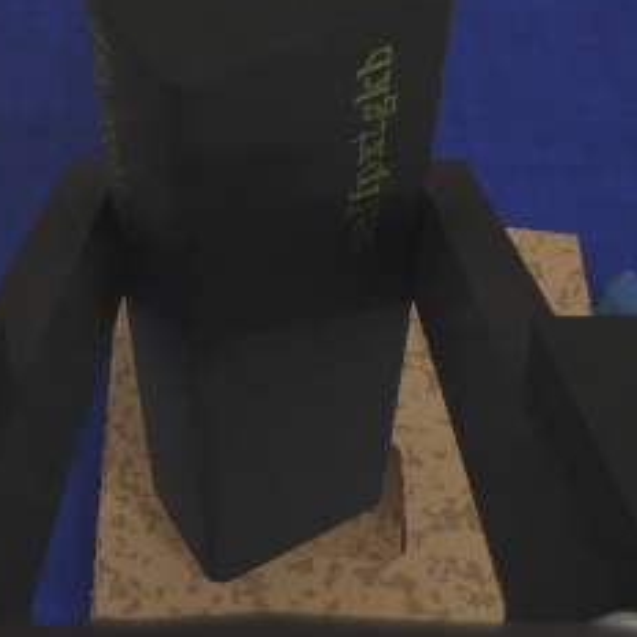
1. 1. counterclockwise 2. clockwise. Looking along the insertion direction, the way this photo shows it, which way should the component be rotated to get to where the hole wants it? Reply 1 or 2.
2
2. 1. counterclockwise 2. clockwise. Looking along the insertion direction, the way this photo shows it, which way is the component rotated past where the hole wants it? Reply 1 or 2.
1
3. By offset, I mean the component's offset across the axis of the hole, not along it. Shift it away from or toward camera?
Away
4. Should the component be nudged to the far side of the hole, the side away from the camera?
Yes
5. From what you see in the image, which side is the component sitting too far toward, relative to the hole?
The left
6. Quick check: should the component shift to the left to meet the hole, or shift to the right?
It should shift to the right.
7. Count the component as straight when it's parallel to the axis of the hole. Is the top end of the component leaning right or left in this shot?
Left.
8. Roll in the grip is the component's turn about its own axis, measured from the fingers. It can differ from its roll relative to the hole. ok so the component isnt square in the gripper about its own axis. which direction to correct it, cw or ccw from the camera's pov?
cw
